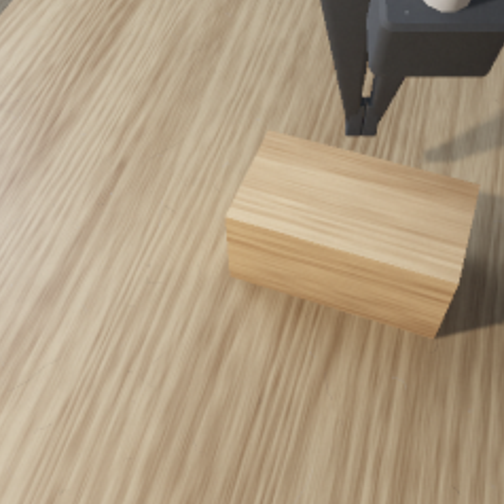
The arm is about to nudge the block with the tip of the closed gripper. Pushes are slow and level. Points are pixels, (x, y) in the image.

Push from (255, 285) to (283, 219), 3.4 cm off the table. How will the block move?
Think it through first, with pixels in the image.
In the image, it goes mostly up.
The center of mass is at (349, 232). Projected to the push's height, it's at (351, 217).
The push's line passes left of the center of mass.
Pushing up, left of the center of mass, turns it clockwise.
Answer: It slides, and turns clockwise by about 20° (seen from above).
